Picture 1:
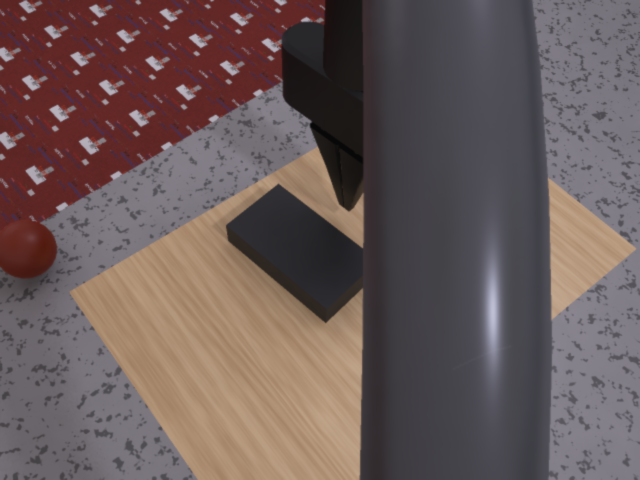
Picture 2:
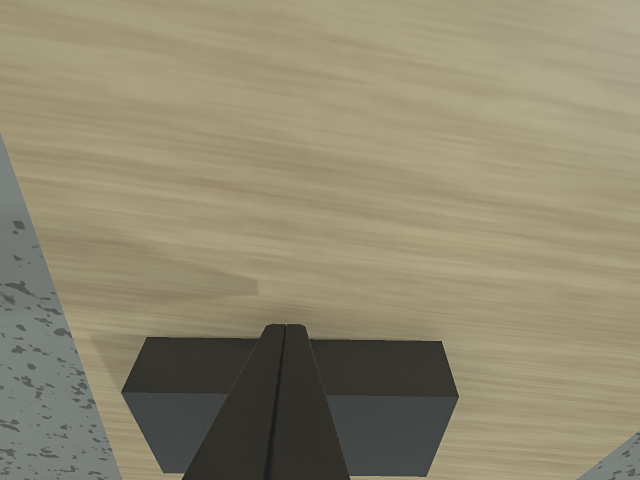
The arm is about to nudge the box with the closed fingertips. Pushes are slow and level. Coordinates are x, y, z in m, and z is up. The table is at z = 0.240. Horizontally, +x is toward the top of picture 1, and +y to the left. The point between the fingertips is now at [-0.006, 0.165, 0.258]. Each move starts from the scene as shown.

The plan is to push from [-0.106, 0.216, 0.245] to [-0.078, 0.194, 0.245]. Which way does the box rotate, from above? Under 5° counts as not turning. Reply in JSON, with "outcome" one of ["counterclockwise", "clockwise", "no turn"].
{"outcome": "counterclockwise"}

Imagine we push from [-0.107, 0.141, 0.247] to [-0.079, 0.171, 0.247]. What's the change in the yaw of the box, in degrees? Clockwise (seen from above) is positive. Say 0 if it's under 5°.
0

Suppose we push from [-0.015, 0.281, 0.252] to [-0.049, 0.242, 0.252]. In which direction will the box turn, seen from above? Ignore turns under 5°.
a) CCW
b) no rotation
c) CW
a

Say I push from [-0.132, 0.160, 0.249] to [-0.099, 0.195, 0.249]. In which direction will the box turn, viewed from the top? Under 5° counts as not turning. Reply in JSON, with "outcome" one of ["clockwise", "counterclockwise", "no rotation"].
{"outcome": "clockwise"}

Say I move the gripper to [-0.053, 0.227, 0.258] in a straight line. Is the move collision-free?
No.

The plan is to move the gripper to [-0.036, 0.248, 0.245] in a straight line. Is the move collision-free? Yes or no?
No

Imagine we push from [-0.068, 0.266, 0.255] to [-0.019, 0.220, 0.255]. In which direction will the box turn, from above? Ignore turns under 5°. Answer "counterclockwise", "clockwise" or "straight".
clockwise

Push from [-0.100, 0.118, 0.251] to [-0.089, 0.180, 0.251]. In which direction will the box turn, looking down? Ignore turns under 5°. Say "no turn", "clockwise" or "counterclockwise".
clockwise

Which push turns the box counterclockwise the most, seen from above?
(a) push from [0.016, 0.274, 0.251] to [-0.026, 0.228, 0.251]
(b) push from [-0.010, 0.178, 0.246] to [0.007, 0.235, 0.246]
(b)

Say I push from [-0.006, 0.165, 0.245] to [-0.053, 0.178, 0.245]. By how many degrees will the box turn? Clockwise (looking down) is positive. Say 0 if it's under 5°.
18
